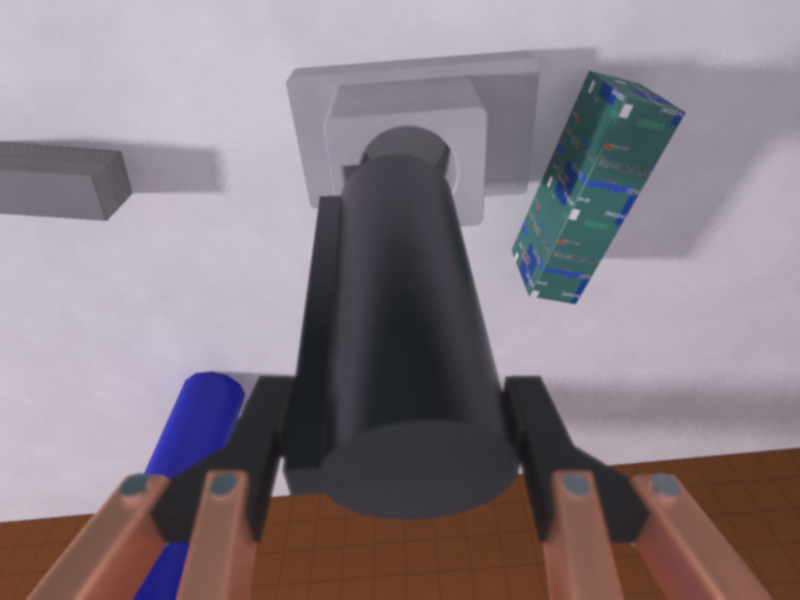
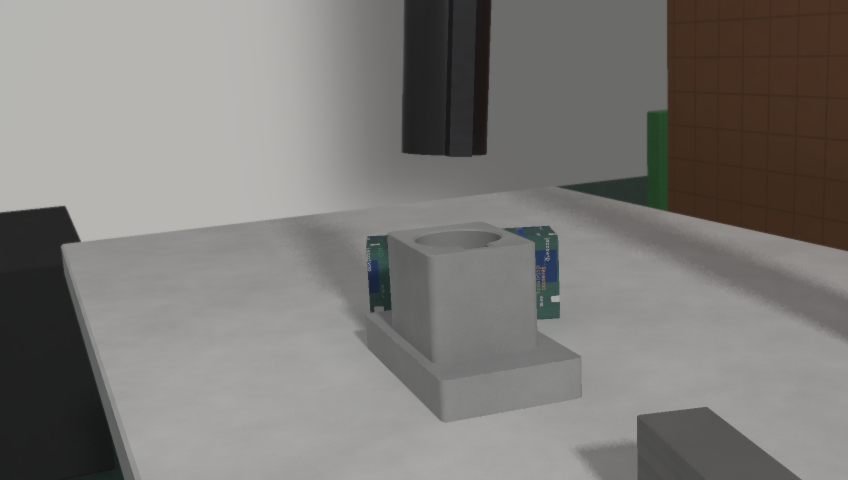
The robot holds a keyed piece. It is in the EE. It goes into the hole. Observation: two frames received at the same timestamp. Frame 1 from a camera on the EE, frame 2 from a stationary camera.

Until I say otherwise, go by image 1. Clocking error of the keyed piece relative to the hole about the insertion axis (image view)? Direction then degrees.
CW 4 deg
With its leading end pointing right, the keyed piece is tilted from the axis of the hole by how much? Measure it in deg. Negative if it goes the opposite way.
-2
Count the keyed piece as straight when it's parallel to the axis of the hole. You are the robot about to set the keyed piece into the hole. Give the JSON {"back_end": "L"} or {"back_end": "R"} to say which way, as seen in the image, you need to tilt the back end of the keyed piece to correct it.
{"back_end": "L"}
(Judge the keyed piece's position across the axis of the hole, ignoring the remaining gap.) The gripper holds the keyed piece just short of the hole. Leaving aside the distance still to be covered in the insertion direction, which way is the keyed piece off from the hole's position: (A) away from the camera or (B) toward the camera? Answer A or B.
B
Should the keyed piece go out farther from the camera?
Yes
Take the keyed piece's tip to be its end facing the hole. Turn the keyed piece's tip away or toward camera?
away
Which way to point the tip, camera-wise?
Away from the camera.
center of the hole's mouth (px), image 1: (408, 176)
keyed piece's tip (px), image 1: (396, 207)
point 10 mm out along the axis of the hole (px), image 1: (409, 186)
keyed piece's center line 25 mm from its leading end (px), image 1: (400, 249)
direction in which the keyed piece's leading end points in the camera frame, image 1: [-0.05, -0.68, 0.73]
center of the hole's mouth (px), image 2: (457, 237)
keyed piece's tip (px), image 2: (443, 153)
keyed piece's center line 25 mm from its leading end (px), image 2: (445, 98)
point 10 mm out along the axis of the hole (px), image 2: (456, 216)
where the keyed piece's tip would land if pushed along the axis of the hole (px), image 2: (448, 240)
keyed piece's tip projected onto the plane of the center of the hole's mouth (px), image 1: (395, 161)
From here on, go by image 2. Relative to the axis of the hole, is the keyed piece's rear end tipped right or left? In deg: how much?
4° right
